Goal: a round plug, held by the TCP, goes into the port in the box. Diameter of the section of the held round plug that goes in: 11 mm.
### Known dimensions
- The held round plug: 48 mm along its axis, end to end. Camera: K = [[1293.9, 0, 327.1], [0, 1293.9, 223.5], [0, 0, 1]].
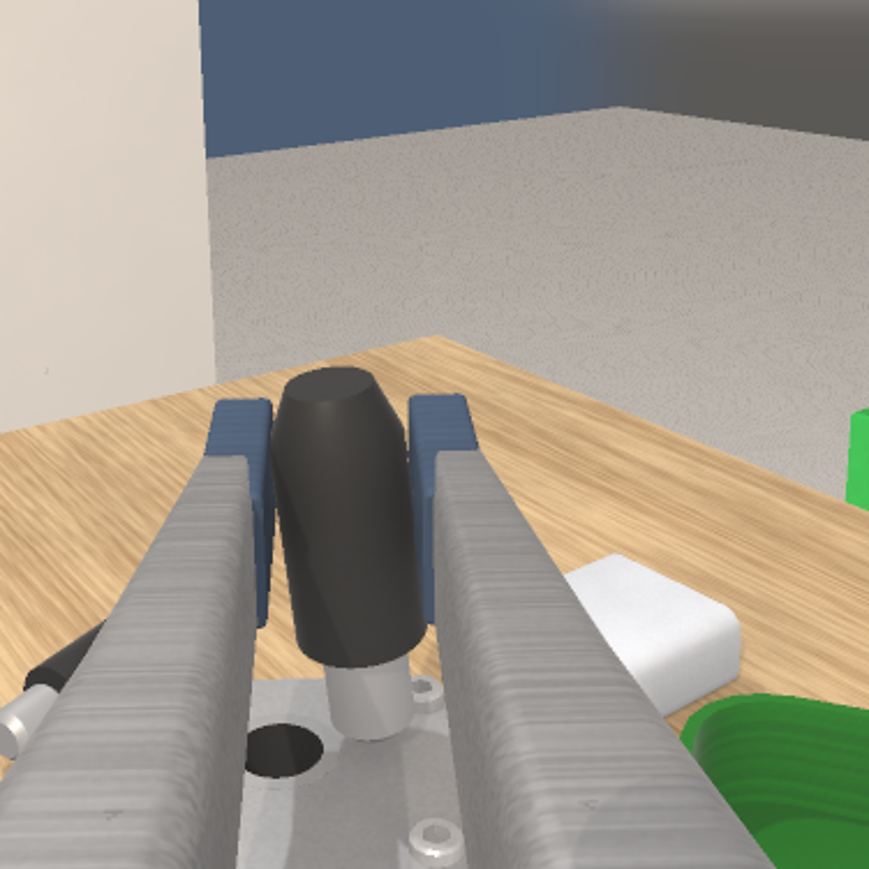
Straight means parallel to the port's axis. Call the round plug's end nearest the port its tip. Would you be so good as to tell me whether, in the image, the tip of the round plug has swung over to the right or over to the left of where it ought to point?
It has swung 6° over to the right.
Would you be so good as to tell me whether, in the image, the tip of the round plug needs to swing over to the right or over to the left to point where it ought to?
It needs to swing 6° over to the left.
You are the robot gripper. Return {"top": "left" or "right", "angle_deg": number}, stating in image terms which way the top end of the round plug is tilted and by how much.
{"top": "left", "angle_deg": 6}
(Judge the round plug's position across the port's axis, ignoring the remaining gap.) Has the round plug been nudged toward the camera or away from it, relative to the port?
Away from it
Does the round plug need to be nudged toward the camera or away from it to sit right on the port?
Toward it
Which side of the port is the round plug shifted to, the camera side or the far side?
The far side, 1.1 mm.
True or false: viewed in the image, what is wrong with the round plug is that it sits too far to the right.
True
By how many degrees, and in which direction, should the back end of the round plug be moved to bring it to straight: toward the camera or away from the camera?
2°, away from the camera
